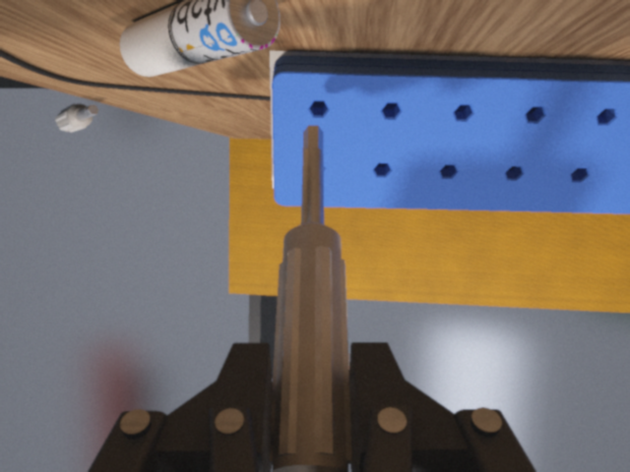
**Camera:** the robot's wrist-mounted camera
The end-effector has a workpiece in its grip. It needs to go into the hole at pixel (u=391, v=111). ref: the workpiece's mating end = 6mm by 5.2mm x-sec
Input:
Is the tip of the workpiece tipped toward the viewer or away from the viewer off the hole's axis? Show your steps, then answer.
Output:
If it were straight, the workpiece would be seen about 30° from end-on
It's seen about 41° from end-on
Its back end leans 41 - 30 = 11° away from the viewer, so its tip points toward the viewer
Final answer: toward
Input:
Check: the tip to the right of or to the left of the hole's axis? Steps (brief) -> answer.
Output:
Tip at (313, 131), hole at (391, 111)
Gap along the axis ≈ 18.8 mm
Pushed straight in, it lands at (313, 102)
Its miss has a component of 76.5 px to the left
Scale that way ≈ 3.05 px/mm
Offset = 76.5 / 3.05 = 25.1 mm
Final answer: left
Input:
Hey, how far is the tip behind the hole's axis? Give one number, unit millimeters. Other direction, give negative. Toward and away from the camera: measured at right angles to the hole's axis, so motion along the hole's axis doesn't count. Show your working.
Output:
Tip at (313, 131), hole at (391, 111)
Gap along the axis ≈ 18.8 mm
Pushed straight in, it lands at (313, 102)
Its miss has a component of 21.3 px toward the viewer
Scale that way ≈ 2.75 px/mm
Offset = 21.3 / 2.75 = 7.7 mm
Final answer: -7.7
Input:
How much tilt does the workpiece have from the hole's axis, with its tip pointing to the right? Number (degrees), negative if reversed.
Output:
3
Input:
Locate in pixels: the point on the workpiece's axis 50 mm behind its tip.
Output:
(312, 270)
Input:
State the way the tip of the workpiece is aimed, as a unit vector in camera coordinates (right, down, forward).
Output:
[0.01, -0.80, 0.60]
